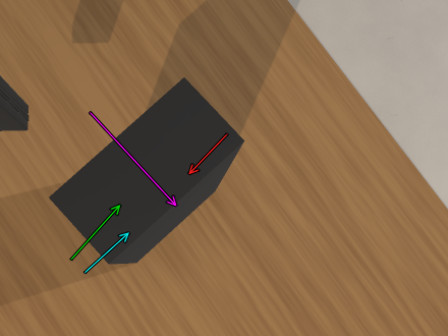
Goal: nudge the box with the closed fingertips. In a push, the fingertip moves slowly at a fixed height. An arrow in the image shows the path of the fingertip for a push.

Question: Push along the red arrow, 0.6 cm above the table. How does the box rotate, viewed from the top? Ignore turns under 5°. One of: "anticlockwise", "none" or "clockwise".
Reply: none
